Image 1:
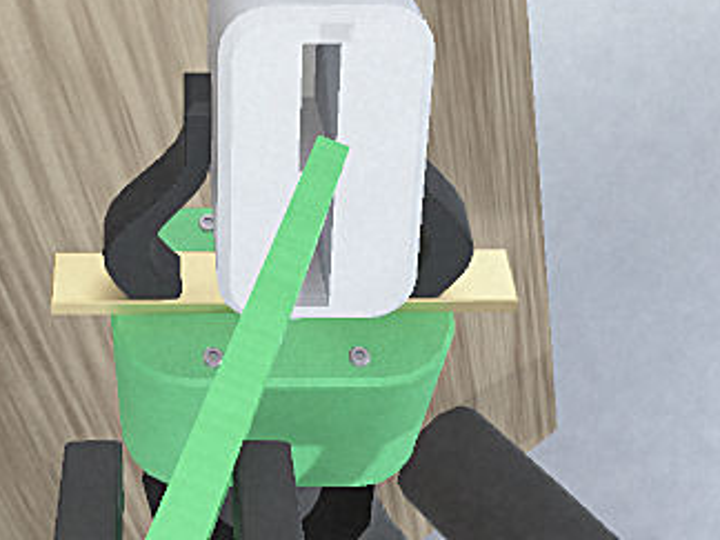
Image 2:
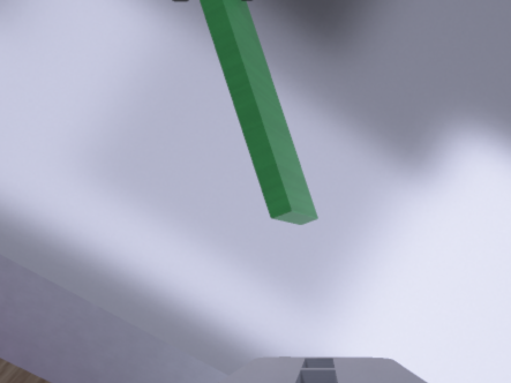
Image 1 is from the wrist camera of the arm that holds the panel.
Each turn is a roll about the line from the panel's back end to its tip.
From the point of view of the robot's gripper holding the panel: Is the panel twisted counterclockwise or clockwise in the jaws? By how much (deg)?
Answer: 14° clockwise
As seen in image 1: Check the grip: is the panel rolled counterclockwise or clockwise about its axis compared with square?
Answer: Clockwise
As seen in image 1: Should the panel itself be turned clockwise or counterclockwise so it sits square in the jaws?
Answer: Counterclockwise
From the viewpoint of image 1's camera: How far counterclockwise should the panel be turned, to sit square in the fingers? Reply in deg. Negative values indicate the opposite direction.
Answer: 14
